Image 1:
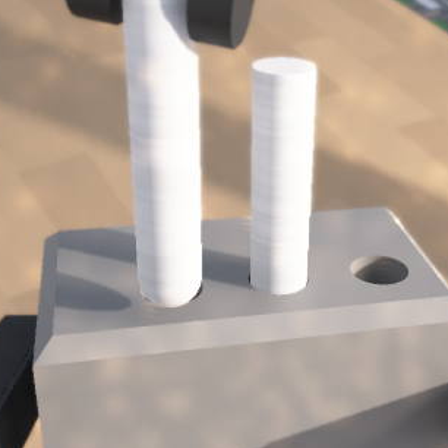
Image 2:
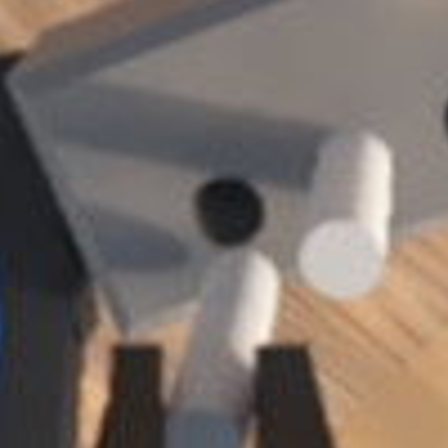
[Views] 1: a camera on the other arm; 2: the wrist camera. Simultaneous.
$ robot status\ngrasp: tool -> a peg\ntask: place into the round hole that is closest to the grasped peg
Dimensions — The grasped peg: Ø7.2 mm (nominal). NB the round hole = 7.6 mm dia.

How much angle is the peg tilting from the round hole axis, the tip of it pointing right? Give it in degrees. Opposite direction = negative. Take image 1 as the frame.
0
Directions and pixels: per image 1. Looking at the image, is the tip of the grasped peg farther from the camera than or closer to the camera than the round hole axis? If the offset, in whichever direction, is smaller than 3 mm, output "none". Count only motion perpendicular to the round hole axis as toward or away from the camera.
closer
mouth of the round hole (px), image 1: [171, 288]
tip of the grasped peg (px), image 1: [171, 302]
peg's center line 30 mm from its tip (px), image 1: [161, 48]
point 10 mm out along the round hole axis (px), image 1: [169, 216]
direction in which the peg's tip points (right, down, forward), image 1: [-0.03, 0.91, 0.42]
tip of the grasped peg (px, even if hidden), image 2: [243, 273]
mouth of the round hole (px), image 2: [227, 212]
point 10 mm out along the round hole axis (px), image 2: [218, 244]
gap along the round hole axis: 2 mm
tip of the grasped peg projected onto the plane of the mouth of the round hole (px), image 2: [244, 267]
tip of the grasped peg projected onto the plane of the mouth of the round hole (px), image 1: [171, 315]
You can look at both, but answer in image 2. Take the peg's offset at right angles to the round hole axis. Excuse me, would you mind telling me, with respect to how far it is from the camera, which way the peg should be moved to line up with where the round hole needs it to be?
Nearer the camera
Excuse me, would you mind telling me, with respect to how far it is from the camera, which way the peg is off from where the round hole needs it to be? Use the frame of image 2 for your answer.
Too far from the camera
